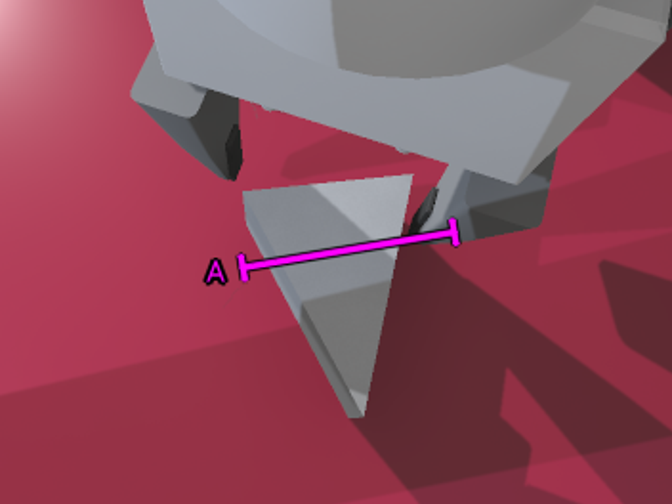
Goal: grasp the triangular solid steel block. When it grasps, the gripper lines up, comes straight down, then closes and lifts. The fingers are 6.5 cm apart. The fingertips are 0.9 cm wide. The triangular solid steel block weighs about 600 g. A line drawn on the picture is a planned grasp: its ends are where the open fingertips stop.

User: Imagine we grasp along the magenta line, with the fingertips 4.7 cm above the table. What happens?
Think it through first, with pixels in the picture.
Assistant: Open fingertips: (242, 267) and (454, 232)
Way in: clear.
Between the pads: nothing. They close 1.0 cm short of it.
Answer: The fingers miss it, and close on air.
